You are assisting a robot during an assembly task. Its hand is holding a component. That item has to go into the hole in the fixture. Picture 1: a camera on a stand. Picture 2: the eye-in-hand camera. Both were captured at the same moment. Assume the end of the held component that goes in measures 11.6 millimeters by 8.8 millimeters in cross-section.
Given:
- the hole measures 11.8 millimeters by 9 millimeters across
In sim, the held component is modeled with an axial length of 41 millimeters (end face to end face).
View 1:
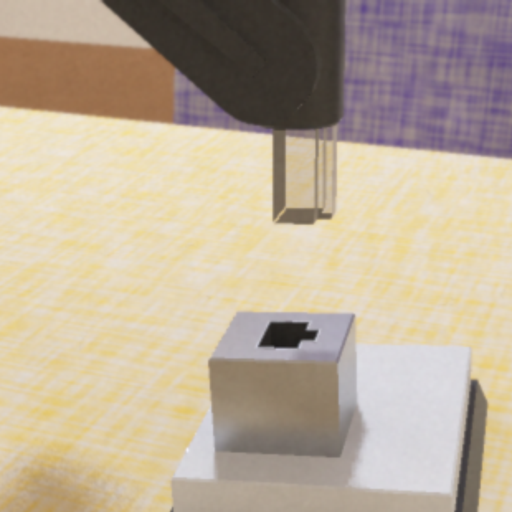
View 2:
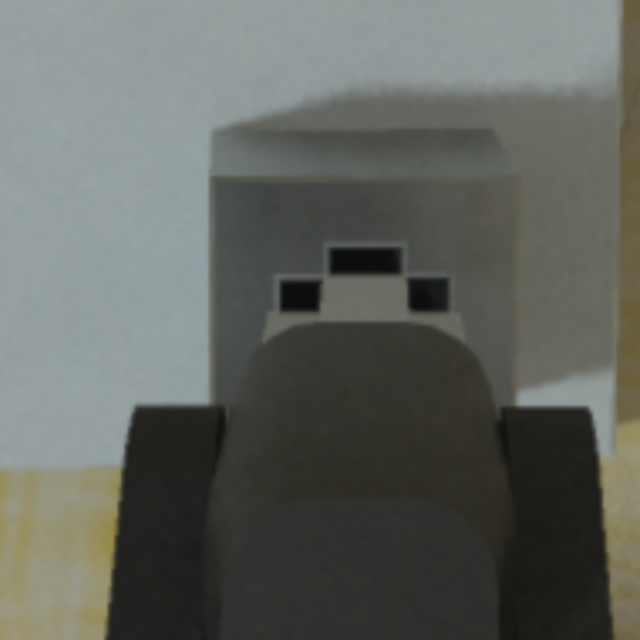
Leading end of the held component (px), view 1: (299, 216)
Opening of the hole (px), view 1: (283, 334)
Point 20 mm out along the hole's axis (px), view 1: (278, 220)
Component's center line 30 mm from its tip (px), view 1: (300, 23)
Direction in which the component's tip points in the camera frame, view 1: [0.06, 0.93, 0.36]
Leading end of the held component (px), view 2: (364, 366)
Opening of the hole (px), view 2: (364, 326)
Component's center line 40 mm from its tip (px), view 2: (359, 615)
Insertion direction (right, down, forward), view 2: [-0.08, -0.05, 1.00]
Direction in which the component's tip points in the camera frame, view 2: [-0.02, -0.03, 1.00]
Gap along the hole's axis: 20.2 mm
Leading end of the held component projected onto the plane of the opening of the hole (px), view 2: (346, 280)
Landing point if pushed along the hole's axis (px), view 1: (304, 332)
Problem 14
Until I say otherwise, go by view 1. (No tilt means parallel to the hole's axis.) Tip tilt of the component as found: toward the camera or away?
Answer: As found, the tip is tilted 3.4° toward the camera.
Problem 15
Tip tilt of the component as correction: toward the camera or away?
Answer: As correction, the tip should be tilted 3.4° away from the camera.
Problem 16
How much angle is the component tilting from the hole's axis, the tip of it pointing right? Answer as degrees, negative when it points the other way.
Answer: -2.3
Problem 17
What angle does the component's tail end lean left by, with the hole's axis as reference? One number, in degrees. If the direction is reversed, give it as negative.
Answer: -2.3
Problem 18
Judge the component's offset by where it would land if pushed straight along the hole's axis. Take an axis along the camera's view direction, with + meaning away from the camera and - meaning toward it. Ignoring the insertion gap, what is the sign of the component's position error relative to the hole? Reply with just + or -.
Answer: +
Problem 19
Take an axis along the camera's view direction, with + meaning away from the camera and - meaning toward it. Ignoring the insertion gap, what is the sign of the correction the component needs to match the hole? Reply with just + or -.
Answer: -
